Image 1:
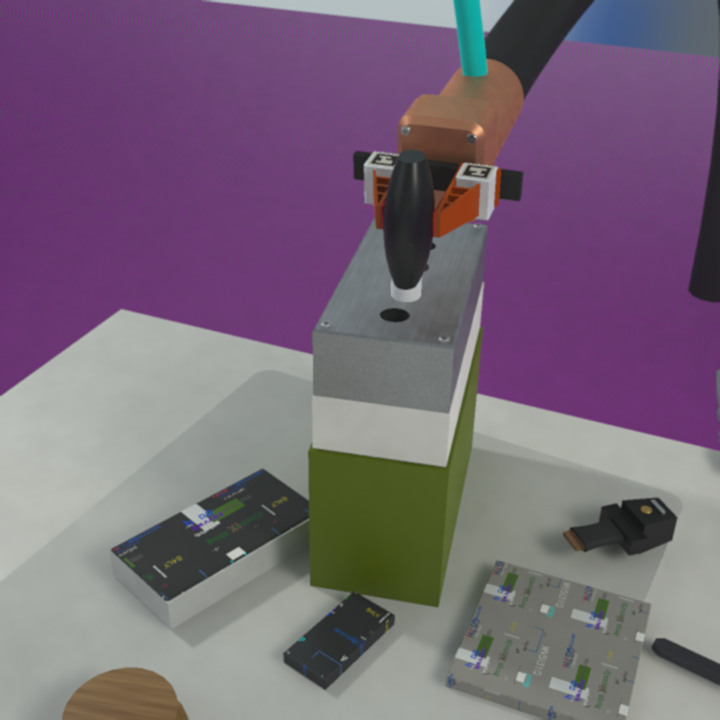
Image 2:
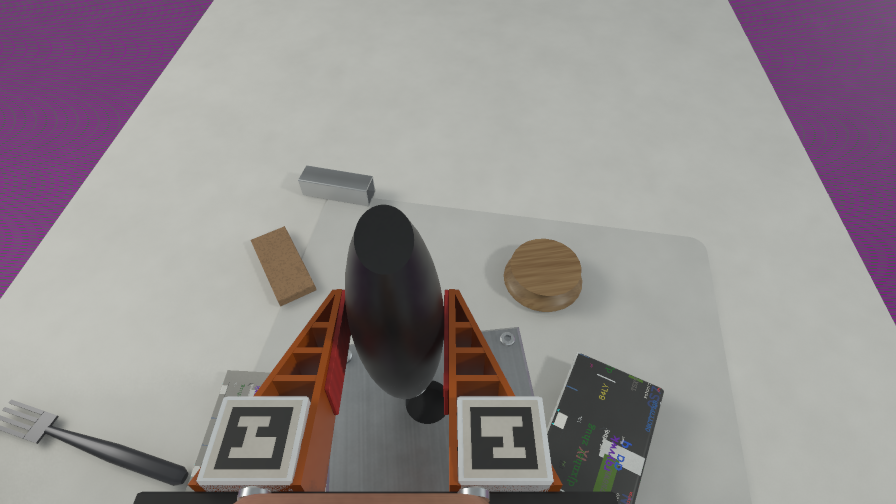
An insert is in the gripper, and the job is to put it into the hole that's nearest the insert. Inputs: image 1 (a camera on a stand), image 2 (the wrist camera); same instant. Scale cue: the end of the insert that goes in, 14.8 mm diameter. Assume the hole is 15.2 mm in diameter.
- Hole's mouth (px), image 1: (394, 315)
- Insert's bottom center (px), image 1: (405, 295)
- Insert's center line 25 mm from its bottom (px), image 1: (407, 248)
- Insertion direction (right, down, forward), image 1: [-0.02, 0.86, 0.51]
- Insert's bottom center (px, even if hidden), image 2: (407, 376)
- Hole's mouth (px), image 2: (427, 401)
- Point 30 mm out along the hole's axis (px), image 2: (424, 363)
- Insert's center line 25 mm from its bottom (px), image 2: (401, 340)
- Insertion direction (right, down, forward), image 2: [0.00, 0.60, 0.80]
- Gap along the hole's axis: 13.6 mm
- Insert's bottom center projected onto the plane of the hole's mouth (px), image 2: (410, 393)
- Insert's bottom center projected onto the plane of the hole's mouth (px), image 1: (404, 319)
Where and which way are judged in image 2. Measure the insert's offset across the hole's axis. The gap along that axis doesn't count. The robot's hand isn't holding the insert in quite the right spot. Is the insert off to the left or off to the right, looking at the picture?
It's off to the left.
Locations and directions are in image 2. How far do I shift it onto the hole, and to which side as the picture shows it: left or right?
5.5 mm to the right
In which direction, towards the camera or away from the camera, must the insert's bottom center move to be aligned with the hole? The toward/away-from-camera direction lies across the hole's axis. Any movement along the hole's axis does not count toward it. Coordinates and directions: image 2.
Towards
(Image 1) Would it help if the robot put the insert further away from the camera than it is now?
Yes
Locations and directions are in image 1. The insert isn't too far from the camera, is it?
No, it isn't.
